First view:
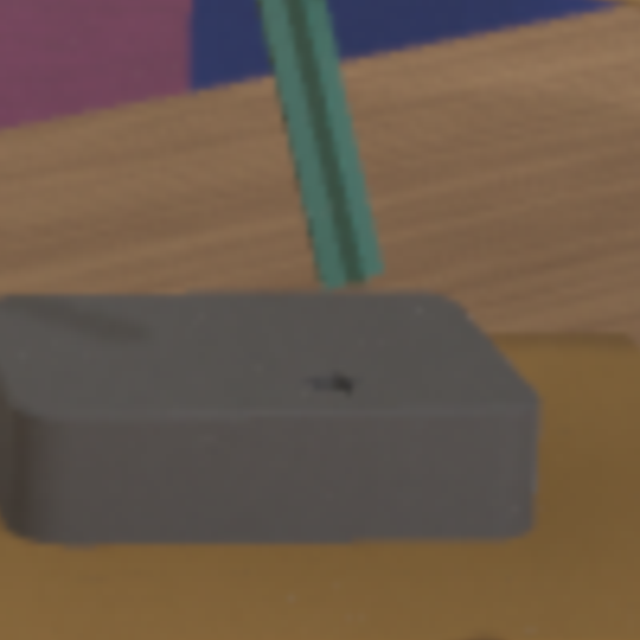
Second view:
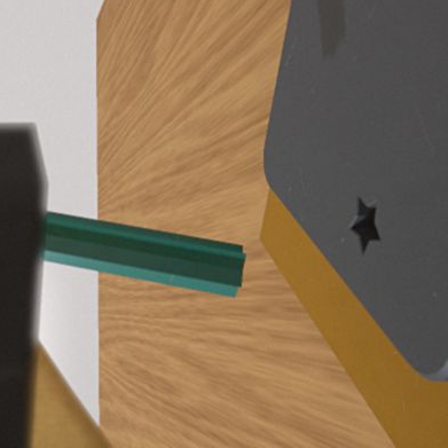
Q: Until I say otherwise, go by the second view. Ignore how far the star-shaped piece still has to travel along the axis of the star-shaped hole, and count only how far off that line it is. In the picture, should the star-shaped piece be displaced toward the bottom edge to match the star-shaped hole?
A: No
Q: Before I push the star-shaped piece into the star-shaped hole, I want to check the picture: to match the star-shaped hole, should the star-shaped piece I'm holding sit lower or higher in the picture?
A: higher
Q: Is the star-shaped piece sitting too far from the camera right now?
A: Yes
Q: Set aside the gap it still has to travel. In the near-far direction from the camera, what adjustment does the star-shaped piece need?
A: Move it nearer the camera.
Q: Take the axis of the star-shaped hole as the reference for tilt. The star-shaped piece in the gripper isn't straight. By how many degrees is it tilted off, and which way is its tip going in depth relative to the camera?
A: 10°, tip toward the camera
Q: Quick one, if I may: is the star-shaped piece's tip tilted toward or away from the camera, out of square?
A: Toward
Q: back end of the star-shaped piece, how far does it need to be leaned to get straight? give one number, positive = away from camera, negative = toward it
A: -10°
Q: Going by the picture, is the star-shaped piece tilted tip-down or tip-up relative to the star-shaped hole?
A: tip-down
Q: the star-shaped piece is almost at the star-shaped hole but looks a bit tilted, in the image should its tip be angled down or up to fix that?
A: its tip should be angled up.
